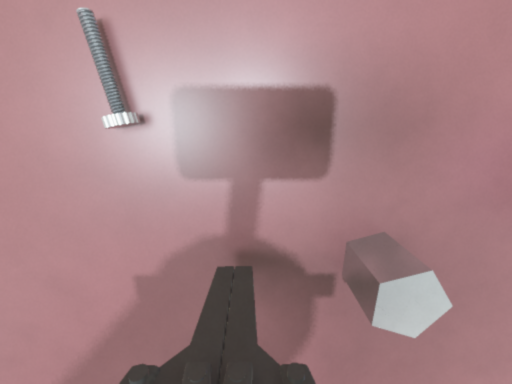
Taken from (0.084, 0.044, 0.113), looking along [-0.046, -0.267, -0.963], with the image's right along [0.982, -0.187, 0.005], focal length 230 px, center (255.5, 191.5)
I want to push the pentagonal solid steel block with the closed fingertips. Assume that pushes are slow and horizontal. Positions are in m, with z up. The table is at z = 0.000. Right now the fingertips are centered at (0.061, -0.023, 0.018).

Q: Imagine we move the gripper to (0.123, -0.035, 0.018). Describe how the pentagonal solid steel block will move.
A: It slides along with almost no turn.
